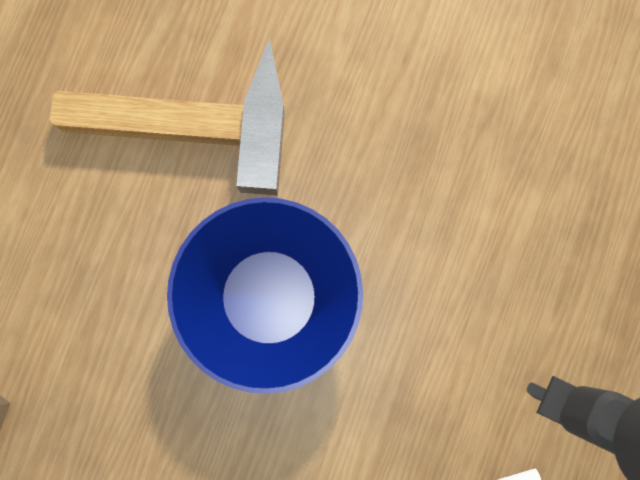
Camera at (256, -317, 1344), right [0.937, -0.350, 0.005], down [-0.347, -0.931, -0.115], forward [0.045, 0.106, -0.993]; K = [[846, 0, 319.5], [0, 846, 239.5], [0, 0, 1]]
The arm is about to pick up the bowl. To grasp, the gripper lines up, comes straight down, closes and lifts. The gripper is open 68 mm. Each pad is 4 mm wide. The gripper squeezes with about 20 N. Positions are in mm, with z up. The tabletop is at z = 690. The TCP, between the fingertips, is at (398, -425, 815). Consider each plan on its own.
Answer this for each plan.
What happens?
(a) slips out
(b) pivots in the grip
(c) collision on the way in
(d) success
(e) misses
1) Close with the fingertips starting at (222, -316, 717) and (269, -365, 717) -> b
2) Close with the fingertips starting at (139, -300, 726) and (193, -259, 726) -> b
